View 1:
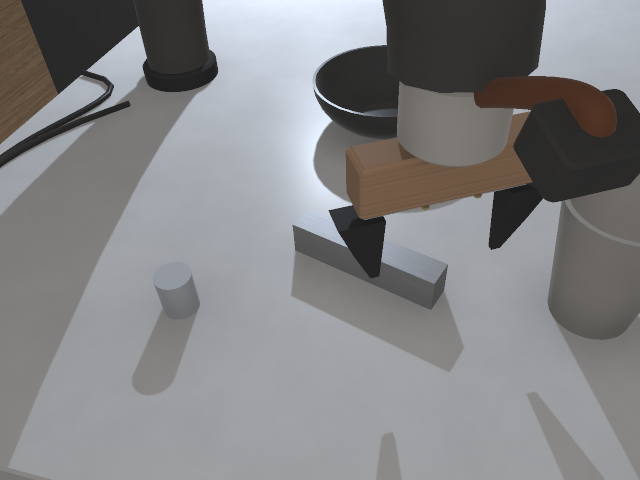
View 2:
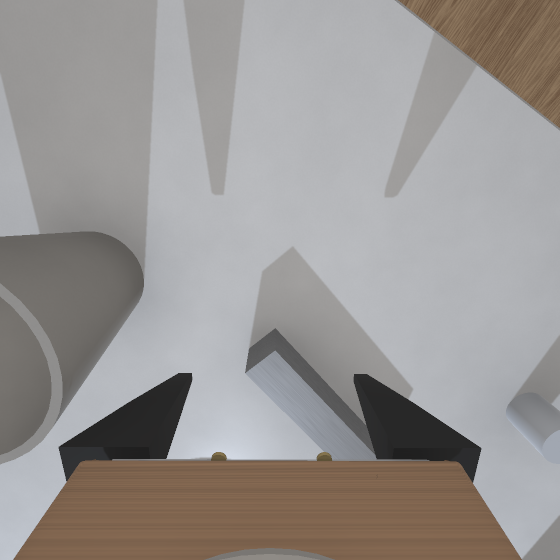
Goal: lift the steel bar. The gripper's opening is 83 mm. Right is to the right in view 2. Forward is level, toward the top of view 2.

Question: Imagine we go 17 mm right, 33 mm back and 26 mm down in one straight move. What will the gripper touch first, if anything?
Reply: Nothing
